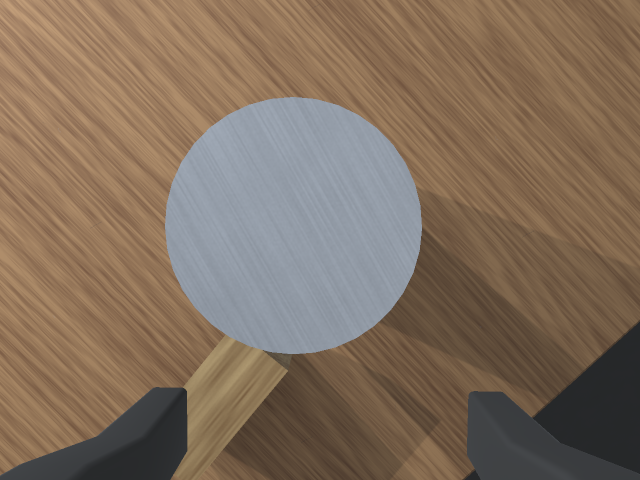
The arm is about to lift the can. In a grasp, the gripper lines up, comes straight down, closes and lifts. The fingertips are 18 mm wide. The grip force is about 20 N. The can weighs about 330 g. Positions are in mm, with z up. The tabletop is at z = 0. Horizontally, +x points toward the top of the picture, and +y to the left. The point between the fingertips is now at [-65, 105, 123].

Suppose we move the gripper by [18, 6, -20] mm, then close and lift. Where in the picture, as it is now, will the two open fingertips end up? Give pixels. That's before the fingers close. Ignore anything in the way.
[185, 334] and [429, 337]

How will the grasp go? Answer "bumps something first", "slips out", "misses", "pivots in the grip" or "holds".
slips out

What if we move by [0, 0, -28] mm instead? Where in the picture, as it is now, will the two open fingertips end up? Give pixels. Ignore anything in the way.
[212, 383] and [442, 385]

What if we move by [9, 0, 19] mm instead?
[162, 418] and [492, 422]

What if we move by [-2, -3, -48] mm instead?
[233, 370] and [438, 372]
